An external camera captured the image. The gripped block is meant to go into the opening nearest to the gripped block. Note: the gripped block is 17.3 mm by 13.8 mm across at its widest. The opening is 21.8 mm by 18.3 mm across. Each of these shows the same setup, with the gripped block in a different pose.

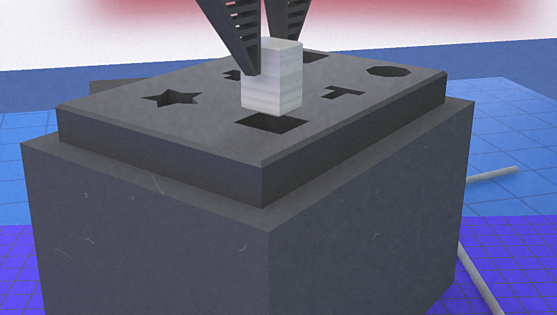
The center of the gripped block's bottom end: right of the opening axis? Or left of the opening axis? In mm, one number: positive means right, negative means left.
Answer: 0.0
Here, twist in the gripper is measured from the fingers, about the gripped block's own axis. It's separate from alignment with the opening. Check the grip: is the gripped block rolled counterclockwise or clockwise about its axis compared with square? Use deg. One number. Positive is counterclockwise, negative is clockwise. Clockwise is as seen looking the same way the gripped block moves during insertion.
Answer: 0
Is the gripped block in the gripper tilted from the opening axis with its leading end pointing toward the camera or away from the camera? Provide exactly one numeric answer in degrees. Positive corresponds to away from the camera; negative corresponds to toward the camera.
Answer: 0
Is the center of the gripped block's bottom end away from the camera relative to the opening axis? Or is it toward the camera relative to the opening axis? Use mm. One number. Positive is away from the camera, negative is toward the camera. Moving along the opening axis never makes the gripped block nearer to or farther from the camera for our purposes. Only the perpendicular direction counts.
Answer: 0.0
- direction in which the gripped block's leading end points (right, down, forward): [0.00, 0.93, 0.37]
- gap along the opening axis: 5.1 mm

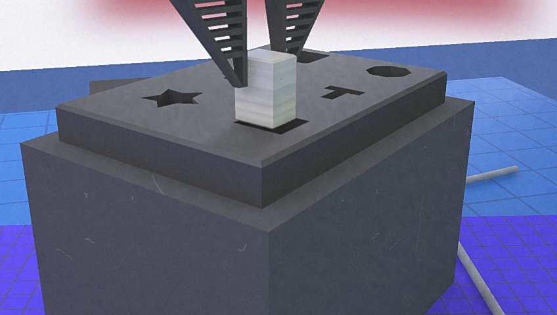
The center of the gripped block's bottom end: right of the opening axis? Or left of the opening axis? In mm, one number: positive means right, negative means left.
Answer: -2.2
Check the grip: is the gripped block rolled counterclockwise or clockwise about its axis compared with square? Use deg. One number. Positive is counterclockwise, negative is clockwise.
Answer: +15
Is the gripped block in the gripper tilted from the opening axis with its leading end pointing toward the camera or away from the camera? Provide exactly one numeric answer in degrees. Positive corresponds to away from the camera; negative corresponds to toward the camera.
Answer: 0
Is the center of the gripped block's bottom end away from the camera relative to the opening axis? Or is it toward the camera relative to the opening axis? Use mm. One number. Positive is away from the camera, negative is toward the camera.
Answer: +0.3
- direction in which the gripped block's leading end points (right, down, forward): [0.00, 0.93, 0.37]
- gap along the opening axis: 0.5 mm

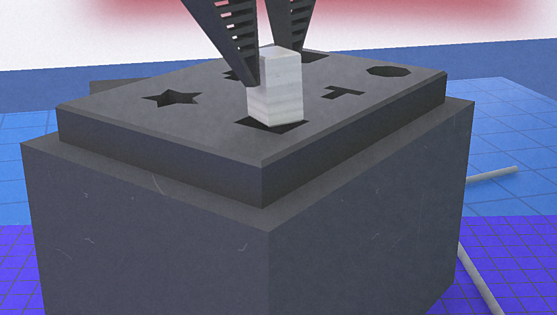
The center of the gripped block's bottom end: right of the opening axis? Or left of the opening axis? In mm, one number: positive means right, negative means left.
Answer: +1.4
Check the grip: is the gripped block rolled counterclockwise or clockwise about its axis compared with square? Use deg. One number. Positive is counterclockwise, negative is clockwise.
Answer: -27
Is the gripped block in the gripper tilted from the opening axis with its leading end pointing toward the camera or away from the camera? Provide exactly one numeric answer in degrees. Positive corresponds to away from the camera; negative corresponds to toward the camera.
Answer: -2
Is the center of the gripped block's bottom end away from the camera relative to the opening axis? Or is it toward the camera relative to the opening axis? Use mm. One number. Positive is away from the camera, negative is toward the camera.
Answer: -3.8
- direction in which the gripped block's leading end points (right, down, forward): [0.05, 0.94, 0.34]
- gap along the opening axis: 2.5 mm

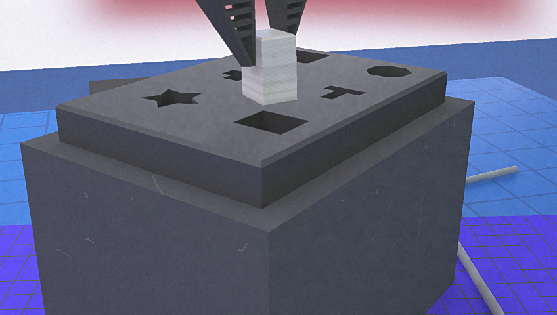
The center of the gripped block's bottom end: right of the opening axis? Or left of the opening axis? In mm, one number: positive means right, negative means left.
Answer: -0.8
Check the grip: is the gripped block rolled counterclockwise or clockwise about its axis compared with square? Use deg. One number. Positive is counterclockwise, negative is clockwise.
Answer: -25
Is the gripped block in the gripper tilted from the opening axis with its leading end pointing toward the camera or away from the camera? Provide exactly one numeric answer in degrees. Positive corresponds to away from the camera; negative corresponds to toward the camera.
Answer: -1
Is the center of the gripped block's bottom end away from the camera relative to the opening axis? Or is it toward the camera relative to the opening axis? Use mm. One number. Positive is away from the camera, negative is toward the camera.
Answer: +6.6
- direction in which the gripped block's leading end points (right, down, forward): [0.03, 0.94, 0.35]
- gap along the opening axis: 6.8 mm

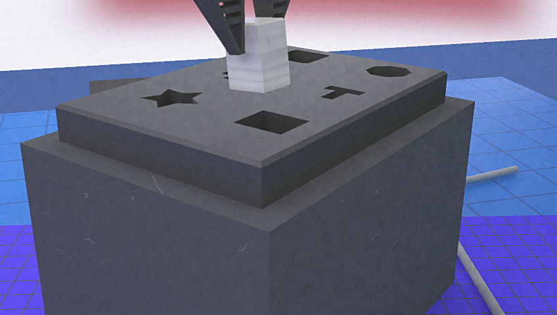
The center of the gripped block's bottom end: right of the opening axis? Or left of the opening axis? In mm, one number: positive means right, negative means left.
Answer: -4.1
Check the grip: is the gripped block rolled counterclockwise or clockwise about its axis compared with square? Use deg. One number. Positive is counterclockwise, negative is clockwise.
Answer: -7
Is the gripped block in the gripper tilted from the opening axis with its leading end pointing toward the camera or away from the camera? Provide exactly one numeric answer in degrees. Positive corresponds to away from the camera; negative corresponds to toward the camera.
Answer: -3
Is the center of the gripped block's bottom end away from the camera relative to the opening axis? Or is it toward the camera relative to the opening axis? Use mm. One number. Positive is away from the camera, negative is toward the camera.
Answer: +0.1
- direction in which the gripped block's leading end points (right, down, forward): [0.09, 0.95, 0.31]
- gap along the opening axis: 12.6 mm

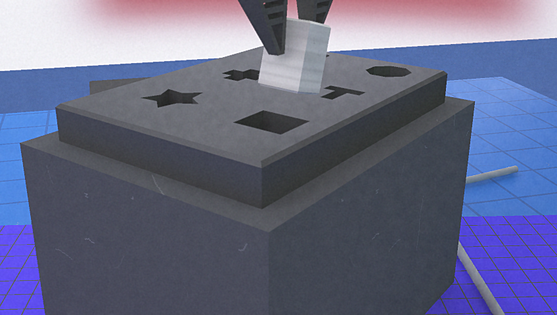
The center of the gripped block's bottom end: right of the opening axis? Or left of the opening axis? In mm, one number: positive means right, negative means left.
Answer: +6.0
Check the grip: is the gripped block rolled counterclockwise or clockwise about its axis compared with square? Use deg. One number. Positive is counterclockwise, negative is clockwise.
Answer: 0
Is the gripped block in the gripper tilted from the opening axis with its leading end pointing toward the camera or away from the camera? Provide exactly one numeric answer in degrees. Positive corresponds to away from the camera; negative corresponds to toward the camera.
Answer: -12
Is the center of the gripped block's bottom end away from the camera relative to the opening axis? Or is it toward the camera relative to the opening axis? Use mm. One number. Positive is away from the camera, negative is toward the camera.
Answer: -4.3
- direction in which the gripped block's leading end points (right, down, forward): [-0.17, 0.97, 0.16]
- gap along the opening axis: 13.4 mm

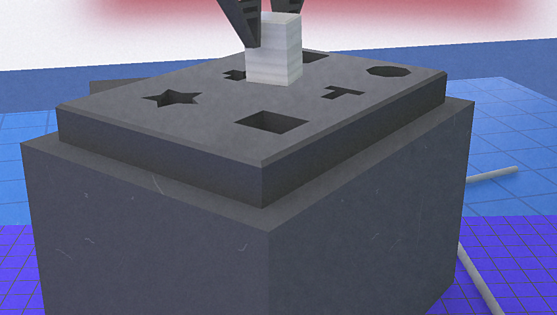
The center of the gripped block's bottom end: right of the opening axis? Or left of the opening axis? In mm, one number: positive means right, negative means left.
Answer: +1.2
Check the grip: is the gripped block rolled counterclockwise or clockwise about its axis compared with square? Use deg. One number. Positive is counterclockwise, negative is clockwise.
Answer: +11
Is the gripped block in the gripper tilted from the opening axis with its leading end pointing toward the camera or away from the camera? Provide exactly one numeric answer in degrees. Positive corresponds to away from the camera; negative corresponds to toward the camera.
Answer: +3
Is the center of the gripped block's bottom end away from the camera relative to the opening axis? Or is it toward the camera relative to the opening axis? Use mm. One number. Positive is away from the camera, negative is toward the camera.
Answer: +15.1
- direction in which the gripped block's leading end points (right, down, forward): [0.04, 0.91, 0.42]
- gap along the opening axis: 11.7 mm

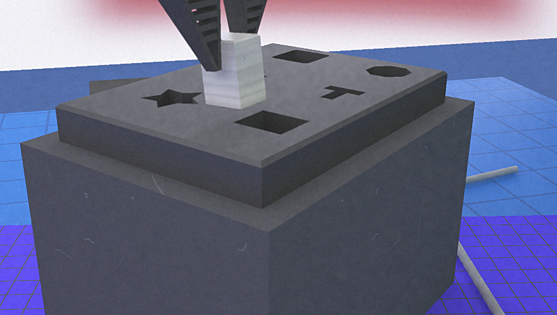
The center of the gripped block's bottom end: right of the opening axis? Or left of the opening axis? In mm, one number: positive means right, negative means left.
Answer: -12.9
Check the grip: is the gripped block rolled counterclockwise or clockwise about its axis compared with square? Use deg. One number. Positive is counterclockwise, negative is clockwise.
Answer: -9
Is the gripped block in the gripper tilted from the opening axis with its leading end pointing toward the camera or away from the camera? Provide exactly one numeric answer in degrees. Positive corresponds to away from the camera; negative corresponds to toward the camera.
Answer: -2
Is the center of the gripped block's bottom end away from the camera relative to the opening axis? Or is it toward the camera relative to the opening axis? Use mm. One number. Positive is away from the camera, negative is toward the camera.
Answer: +0.4
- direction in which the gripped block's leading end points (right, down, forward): [0.09, 0.94, 0.34]
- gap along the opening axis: 7.0 mm
